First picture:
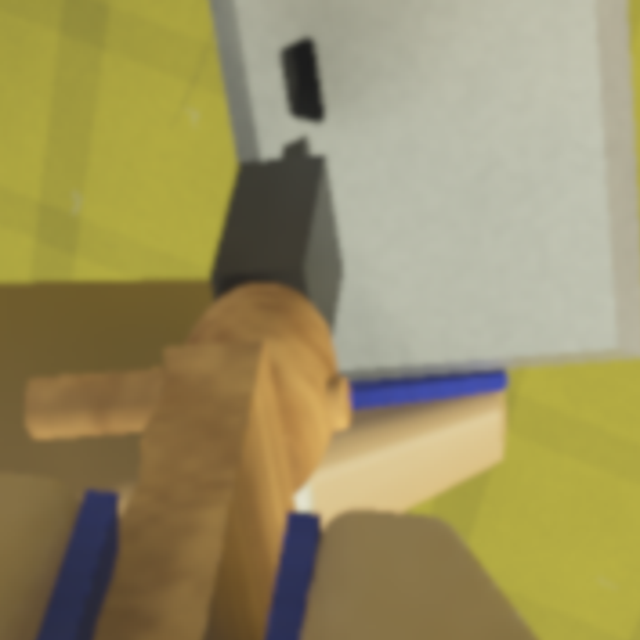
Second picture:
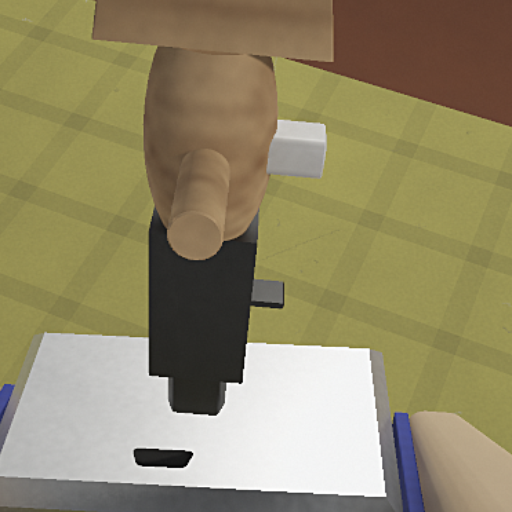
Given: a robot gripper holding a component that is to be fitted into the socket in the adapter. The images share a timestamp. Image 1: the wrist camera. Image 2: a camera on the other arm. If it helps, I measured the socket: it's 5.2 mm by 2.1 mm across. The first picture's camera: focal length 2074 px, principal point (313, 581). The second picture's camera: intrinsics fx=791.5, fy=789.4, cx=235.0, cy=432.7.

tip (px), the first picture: (301, 173)
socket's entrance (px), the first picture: (302, 81)
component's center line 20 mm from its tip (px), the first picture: (260, 370)
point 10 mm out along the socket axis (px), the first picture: (284, 154)
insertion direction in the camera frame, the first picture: [0.09, -0.58, 0.81]
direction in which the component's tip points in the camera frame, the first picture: [0.09, -0.62, 0.78]
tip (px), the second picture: (195, 407)
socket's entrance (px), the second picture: (162, 458)
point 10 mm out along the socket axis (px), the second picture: (157, 367)
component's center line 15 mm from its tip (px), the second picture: (204, 243)
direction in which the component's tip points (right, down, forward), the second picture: [-0.07, 0.70, 0.71]
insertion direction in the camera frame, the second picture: [-0.03, 0.71, 0.70]
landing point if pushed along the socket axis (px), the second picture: (196, 459)
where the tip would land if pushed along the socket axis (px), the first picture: (310, 129)

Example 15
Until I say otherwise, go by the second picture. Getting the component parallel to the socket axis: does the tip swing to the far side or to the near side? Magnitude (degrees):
1° to the near side

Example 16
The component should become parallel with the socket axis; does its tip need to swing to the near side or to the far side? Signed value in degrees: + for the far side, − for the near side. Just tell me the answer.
-1

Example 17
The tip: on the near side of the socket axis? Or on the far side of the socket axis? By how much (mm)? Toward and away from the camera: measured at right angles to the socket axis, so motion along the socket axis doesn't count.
0.3 mm to the near side

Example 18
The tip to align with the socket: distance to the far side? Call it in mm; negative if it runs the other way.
+0.3
